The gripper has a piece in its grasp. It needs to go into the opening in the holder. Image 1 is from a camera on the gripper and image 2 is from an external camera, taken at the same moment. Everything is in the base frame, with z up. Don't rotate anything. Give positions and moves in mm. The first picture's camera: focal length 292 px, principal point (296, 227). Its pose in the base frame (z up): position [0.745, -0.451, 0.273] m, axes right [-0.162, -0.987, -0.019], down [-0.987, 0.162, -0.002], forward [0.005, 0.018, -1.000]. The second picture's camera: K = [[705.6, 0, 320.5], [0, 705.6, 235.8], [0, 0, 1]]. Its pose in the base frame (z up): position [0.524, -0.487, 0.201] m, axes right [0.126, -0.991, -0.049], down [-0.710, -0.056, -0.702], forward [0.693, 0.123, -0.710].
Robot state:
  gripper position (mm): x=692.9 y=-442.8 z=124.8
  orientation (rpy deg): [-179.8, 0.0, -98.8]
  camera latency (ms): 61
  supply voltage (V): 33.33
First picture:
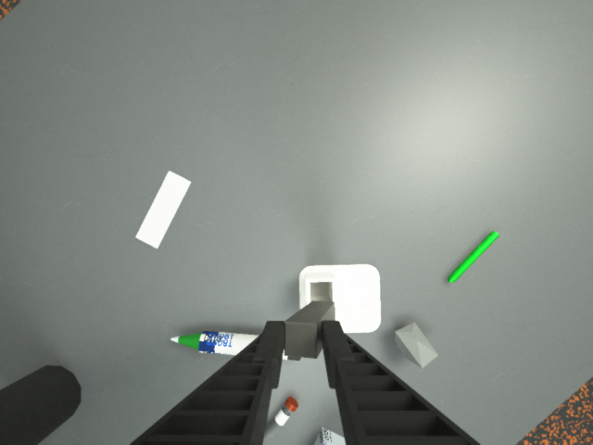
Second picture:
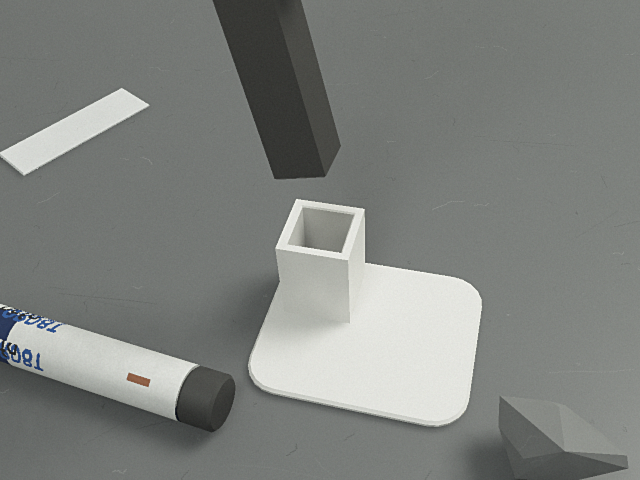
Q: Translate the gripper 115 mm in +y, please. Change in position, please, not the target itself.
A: x=0.0 y=115.0 z=0.0
